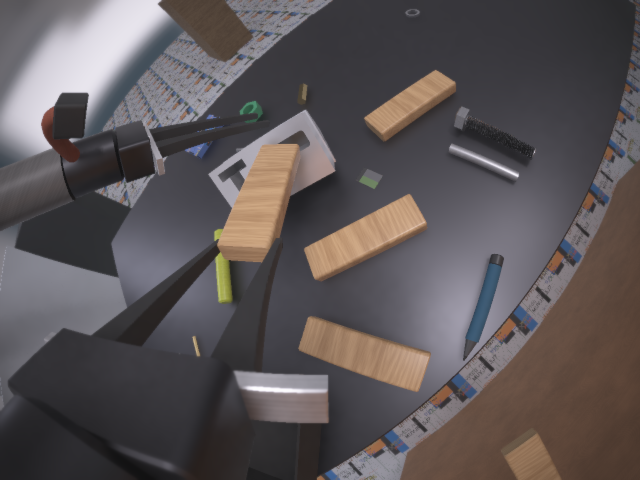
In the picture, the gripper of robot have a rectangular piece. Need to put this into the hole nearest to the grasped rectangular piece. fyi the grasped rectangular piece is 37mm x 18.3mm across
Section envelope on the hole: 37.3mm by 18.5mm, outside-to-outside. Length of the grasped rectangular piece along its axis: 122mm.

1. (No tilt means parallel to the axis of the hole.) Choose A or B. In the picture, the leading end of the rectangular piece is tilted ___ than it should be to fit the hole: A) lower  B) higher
B
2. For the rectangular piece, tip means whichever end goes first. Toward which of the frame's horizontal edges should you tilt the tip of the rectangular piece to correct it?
Toward the bottom edge
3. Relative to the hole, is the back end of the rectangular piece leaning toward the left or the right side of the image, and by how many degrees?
Toward the left side, 5 degrees
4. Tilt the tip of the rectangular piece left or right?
Left
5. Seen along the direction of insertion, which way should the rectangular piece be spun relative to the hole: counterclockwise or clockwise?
It should be spun counterclockwise.
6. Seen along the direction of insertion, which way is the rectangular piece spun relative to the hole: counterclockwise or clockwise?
It's spun clockwise.
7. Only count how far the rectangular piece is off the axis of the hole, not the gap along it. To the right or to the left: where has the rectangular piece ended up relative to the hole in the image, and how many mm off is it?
To the left, 7.9 mm
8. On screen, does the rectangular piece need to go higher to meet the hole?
Yes
